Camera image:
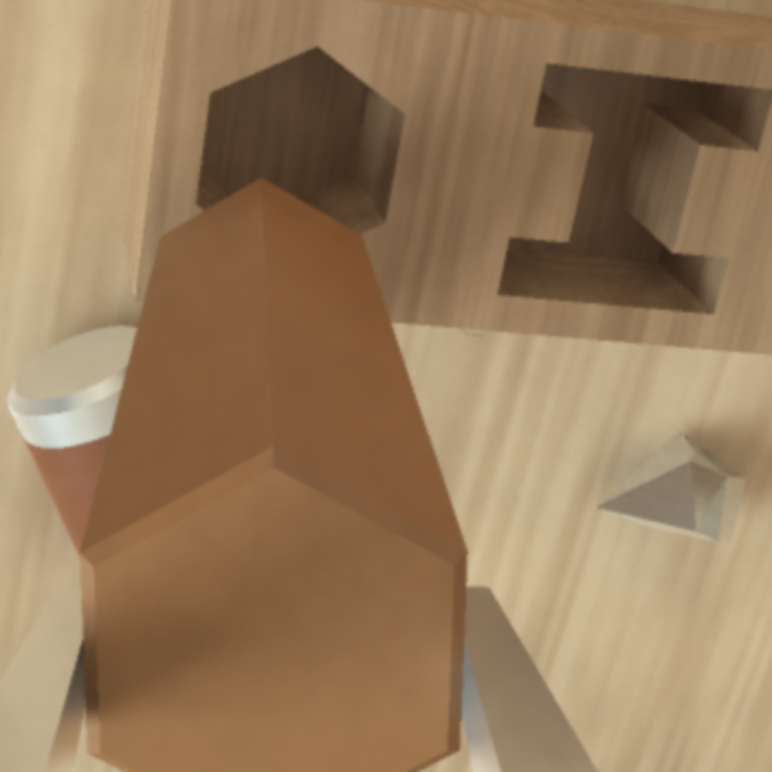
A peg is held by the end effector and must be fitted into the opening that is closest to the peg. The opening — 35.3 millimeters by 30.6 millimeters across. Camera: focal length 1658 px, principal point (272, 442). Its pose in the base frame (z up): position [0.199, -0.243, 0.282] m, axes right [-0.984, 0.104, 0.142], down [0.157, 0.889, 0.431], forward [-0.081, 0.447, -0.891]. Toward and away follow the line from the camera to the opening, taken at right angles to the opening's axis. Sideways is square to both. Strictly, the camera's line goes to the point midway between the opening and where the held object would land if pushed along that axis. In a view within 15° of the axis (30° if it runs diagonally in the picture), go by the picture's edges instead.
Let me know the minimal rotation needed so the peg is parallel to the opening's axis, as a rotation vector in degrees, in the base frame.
[-8, -6, 0]

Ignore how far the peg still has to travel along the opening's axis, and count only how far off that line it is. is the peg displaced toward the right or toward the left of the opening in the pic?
toward the left

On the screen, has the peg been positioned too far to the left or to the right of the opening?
It has been positioned too far to the left.

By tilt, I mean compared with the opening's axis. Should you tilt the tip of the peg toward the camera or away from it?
toward

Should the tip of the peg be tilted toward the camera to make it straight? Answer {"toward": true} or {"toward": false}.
{"toward": true}

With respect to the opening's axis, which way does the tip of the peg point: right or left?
Right

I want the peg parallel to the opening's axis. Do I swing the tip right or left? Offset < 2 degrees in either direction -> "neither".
Left

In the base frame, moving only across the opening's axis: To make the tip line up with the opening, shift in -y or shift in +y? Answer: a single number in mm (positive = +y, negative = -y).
-16

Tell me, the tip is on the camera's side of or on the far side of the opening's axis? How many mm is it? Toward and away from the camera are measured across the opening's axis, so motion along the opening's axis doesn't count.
12 mm to the far side

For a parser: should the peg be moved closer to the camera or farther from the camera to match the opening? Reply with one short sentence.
It should be moved closer to the camera.

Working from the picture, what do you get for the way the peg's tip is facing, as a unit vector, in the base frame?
[-0.11, 0.14, -0.98]

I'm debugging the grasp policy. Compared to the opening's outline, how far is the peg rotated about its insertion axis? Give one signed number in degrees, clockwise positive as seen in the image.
-8°

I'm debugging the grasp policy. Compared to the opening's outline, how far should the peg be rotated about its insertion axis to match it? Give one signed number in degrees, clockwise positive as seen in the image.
8°

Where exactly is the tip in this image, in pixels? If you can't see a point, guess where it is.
(261, 291)

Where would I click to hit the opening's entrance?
(300, 159)

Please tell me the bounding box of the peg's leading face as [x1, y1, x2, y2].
[169, 192, 353, 386]

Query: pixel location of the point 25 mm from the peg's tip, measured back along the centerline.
(262, 332)

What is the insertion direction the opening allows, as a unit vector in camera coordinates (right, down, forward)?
[-0.14, -0.43, 0.89]

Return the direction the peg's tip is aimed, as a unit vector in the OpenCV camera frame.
[-0.01, -0.31, 0.95]

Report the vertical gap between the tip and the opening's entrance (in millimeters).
11

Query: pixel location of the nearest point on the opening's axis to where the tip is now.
(311, 180)

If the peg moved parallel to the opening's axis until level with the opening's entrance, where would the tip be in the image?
(251, 266)
